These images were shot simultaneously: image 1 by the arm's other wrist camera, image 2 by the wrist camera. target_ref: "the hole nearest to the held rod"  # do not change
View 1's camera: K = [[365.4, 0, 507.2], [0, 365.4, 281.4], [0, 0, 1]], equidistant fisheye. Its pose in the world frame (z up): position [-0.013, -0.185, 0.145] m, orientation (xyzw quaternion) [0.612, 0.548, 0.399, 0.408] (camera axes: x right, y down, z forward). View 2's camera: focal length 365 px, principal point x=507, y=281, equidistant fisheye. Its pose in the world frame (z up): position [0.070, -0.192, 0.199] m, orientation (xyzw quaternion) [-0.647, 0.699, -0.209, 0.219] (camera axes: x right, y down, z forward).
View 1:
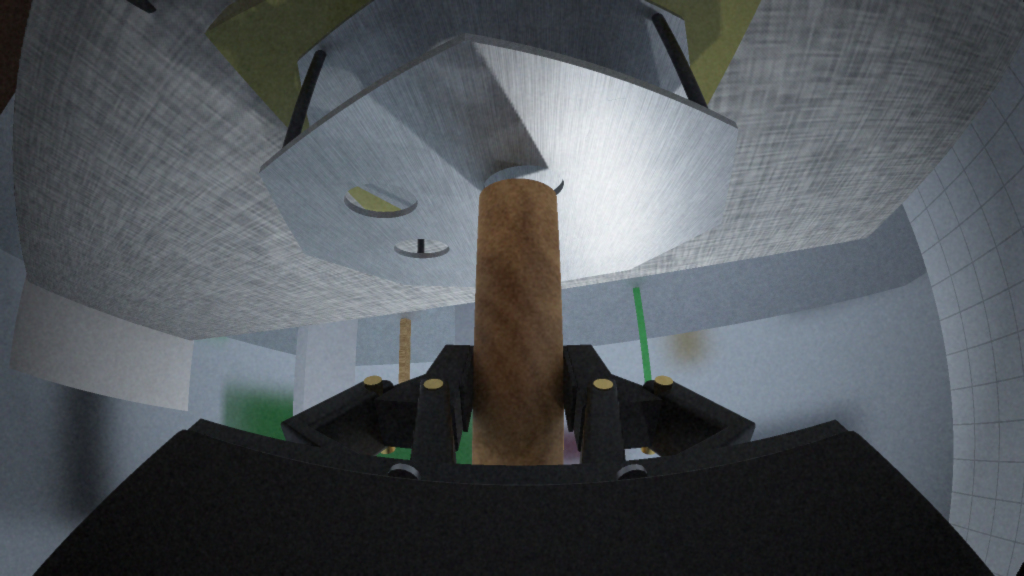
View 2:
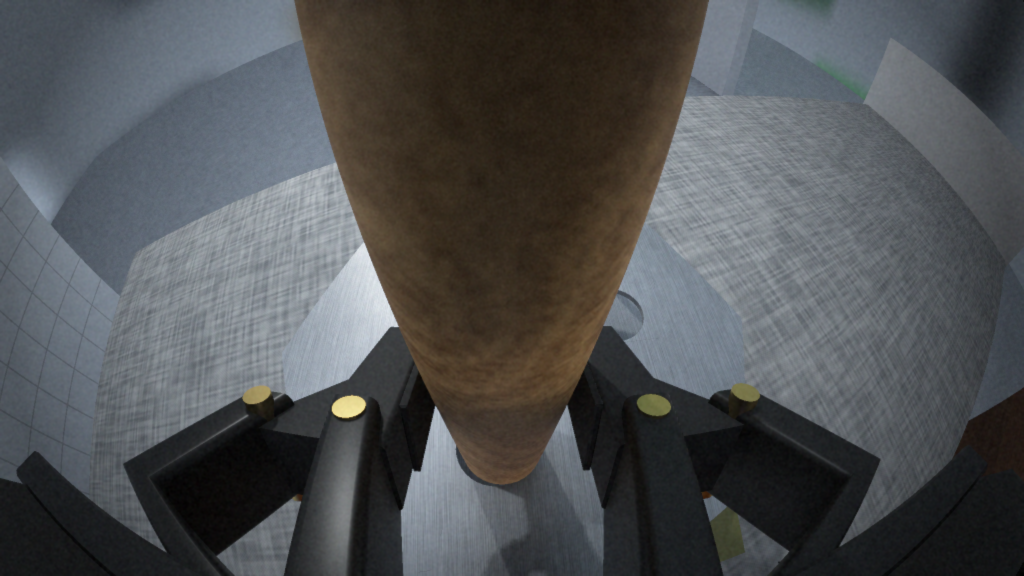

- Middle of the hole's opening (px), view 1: x=523, y=187
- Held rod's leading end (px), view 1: x=518, y=199
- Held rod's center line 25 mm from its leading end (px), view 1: x=518, y=269
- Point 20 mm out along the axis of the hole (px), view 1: x=527, y=240
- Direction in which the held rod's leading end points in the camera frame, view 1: [0.01, -0.95, 0.30]
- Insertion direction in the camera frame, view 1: [-0.05, -0.97, 0.25]
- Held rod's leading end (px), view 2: x=501, y=446
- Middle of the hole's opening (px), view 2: x=495, y=447
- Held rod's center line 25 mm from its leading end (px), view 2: x=501, y=426
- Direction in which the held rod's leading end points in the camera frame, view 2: [-0.01, 0.62, 0.78]
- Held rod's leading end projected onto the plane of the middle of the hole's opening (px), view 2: x=502, y=449
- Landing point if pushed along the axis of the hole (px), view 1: x=517, y=186
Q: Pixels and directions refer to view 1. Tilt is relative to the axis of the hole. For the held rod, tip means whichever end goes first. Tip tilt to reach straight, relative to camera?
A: 3° toward the camera.
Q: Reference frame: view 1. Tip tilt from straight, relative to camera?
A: 3° away from the camera.
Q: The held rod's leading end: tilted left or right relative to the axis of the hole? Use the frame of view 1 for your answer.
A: Right
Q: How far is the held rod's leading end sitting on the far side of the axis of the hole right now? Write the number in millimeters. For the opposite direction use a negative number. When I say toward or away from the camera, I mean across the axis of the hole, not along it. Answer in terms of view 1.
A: -1.0
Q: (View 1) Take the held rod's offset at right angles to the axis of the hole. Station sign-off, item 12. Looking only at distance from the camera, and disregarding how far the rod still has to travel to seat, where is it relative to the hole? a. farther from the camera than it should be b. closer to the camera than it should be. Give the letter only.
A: b
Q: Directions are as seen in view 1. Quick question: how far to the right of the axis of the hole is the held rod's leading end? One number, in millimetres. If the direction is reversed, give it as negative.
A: -2.3
